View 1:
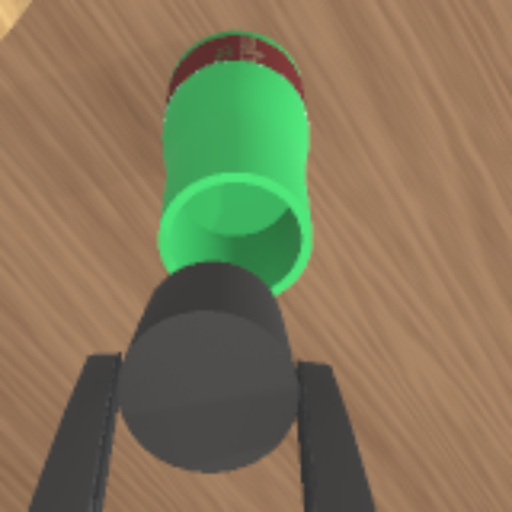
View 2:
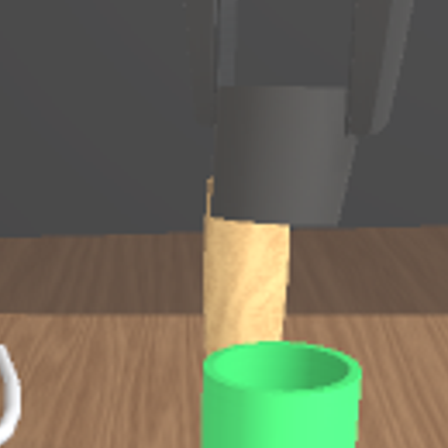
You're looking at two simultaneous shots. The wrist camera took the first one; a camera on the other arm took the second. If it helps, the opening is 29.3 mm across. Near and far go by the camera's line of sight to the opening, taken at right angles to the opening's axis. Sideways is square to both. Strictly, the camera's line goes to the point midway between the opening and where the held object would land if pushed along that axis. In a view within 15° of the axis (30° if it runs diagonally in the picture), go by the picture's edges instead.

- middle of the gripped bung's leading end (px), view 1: [213, 325]
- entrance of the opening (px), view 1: [235, 241]
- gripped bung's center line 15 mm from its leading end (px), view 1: [210, 359]
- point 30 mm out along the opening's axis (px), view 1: [235, 318]
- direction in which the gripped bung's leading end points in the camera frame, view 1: [0.08, -0.37, 0.93]
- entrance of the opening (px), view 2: [280, 366]
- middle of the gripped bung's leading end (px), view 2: [272, 220]
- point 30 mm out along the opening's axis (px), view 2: [287, 240]
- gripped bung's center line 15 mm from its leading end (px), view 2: [281, 151]
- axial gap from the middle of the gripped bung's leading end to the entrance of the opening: 34 mm
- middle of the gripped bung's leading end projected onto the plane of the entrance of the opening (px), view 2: [265, 361]
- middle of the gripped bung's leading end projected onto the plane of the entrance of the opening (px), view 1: [215, 238]

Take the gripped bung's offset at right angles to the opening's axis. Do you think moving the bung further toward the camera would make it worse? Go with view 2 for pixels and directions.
No

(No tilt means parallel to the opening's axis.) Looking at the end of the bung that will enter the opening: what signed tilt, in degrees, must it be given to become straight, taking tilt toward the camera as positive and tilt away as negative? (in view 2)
-10°

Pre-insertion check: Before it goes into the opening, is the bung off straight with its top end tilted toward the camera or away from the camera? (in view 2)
Its top end is tilted 10° away from the camera.

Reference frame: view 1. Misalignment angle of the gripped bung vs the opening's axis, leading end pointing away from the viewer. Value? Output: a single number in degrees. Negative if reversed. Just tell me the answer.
11

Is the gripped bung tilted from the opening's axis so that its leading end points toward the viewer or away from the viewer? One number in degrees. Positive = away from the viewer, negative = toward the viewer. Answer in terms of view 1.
11
